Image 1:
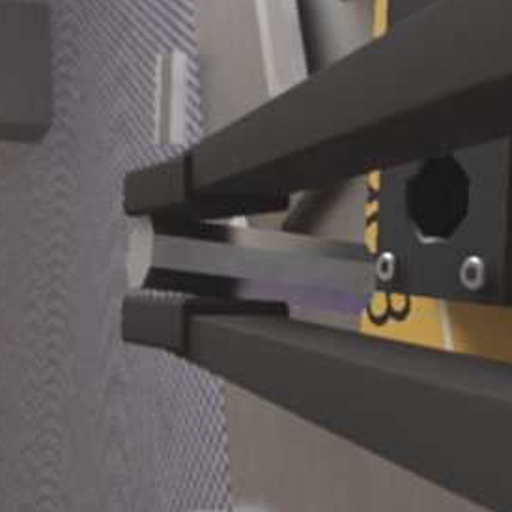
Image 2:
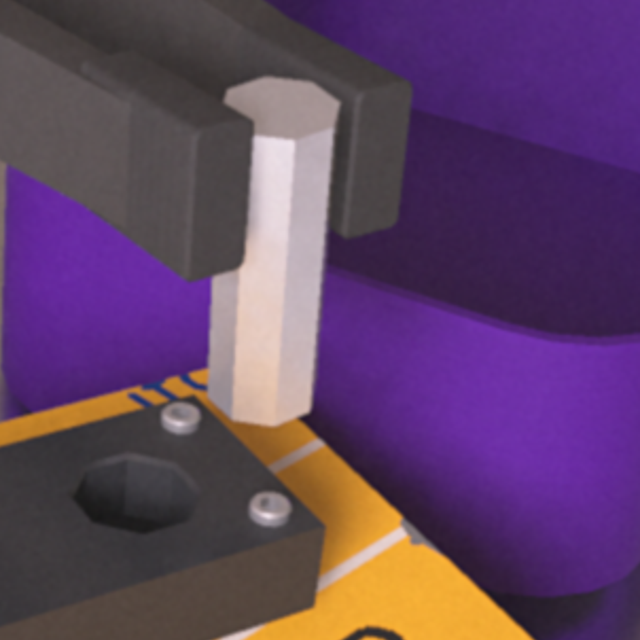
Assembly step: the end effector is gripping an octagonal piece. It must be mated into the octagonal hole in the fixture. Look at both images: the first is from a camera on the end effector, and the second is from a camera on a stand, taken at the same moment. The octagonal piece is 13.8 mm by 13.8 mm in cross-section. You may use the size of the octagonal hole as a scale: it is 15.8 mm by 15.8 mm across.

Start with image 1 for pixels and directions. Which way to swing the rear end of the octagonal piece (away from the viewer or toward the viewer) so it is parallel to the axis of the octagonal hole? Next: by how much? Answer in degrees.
4° toward
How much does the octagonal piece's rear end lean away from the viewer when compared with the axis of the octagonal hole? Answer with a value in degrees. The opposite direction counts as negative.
4
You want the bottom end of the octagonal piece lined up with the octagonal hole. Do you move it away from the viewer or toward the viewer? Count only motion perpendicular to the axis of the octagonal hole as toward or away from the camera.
Toward
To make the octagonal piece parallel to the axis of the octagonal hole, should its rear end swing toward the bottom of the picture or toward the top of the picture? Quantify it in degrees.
5° down
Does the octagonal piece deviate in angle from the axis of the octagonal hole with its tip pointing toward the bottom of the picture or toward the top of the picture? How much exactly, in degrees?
5° down
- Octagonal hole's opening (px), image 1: [435, 197]
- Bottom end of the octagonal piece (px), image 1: [355, 279]
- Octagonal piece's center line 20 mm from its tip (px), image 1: [259, 267]
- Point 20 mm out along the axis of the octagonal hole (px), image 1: [343, 192]
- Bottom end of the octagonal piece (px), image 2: [261, 390]
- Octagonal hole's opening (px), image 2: [135, 492]
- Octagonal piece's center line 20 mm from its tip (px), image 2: [269, 270]
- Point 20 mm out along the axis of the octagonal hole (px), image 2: [144, 369]
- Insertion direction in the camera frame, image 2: [-0.05, 0.84, 0.54]
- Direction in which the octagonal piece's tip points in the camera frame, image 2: [0.00, 0.78, 0.62]
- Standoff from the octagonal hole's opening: 14.2 mm
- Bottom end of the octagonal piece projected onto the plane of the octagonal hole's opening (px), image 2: [252, 476]
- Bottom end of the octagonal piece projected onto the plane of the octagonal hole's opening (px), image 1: [418, 281]
